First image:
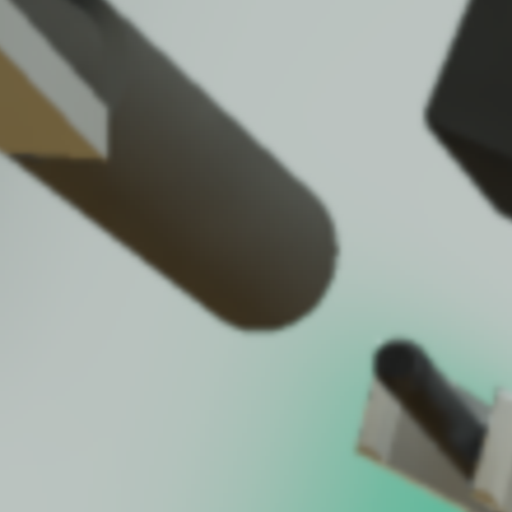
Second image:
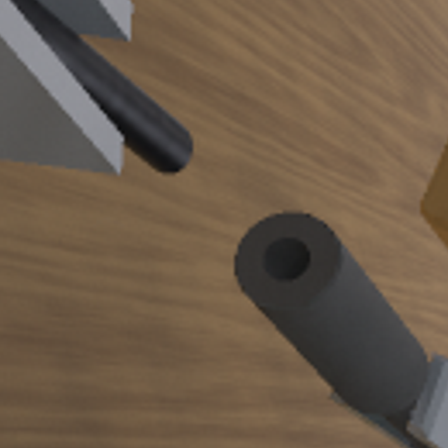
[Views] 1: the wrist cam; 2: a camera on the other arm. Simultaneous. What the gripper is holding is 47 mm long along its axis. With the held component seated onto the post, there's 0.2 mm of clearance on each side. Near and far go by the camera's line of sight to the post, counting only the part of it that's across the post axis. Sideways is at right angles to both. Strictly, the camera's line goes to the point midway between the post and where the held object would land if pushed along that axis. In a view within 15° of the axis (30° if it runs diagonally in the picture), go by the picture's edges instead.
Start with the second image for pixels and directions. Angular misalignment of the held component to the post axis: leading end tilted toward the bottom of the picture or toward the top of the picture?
Up
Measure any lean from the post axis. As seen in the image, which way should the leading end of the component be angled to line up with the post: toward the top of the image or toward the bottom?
bottom
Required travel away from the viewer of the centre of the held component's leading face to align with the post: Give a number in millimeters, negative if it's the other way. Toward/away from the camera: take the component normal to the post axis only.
-3.5
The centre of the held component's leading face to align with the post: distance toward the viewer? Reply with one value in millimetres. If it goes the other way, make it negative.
3.5
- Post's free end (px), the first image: (396, 359)
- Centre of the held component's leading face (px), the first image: (266, 257)
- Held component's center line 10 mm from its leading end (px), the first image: (159, 165)
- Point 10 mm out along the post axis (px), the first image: (337, 289)
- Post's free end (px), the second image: (175, 153)
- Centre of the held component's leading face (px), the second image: (286, 259)
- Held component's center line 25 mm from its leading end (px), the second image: (405, 400)
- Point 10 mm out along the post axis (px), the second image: (252, 216)
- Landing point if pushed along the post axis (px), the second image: (141, 141)
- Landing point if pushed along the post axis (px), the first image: (393, 401)
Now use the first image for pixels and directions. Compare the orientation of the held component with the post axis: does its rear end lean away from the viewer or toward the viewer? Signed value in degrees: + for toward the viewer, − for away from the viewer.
-7
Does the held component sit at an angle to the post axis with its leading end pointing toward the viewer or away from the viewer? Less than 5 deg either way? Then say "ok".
Toward
